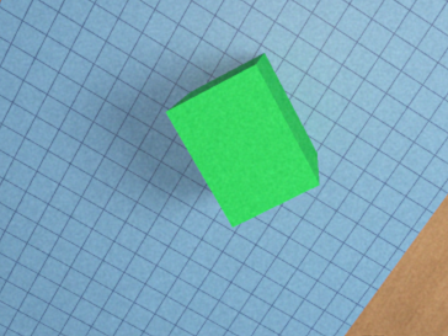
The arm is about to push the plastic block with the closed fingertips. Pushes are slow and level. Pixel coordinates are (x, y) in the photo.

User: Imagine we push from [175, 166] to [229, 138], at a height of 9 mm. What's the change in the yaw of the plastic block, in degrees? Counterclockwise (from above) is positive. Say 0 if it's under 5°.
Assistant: 0
